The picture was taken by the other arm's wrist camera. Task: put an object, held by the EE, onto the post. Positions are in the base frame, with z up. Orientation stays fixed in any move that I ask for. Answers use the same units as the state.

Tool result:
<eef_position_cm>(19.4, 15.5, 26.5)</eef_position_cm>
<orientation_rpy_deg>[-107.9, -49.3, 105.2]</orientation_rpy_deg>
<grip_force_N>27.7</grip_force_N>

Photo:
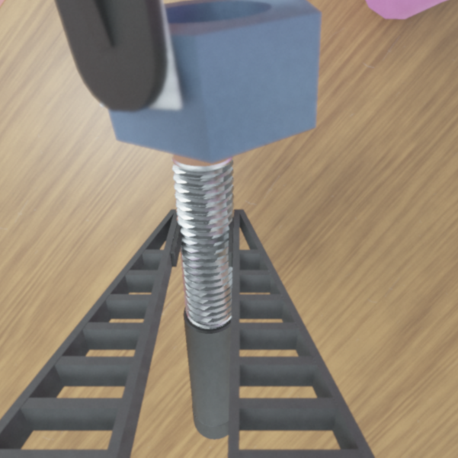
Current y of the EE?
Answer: 15.5 cm

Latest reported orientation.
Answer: [-107.9, -49.3, 105.2]
